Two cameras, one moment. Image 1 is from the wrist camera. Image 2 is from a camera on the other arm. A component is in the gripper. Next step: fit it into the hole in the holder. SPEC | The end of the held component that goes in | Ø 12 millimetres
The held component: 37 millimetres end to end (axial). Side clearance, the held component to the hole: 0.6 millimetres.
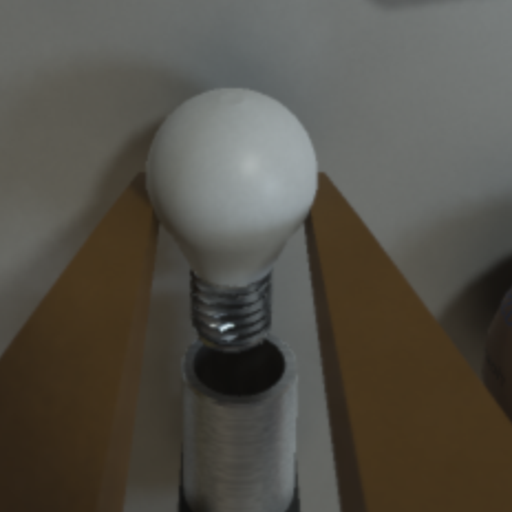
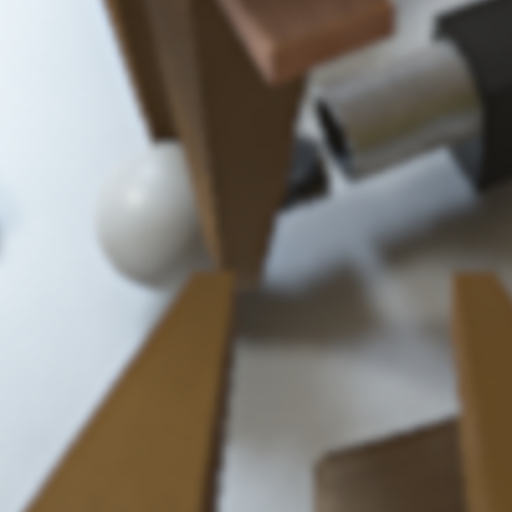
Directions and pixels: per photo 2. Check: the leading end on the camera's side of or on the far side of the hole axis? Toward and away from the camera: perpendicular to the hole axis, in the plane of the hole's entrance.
Far side
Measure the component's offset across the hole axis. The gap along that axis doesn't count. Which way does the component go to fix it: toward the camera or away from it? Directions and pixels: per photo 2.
Toward the camera, 2.9 mm.
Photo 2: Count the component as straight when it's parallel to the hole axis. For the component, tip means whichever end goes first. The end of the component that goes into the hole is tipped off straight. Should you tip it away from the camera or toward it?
toward
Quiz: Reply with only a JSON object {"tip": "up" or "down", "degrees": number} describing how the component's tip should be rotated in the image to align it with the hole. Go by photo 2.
{"tip": "up", "degrees": 2}
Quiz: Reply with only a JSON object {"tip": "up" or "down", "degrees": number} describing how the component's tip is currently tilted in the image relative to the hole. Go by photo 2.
{"tip": "down", "degrees": 2}
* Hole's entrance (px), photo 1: [239, 363]
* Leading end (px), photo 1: [231, 325]
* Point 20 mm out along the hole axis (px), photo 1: [239, 243]
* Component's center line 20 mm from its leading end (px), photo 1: [231, 210]
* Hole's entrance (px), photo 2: [333, 136]
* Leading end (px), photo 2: [318, 164]
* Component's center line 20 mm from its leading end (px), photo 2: [203, 205]
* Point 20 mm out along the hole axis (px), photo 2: [218, 181]
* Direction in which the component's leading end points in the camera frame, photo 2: [0.89, -0.28, 0.35]
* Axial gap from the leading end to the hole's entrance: 3.2 mm
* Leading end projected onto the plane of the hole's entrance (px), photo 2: [336, 157]
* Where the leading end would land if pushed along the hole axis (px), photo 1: [231, 343]
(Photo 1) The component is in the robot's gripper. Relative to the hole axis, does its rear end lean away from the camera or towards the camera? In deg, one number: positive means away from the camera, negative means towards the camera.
-4
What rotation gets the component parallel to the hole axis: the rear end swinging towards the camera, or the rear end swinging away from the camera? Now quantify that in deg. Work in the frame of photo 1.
4° away
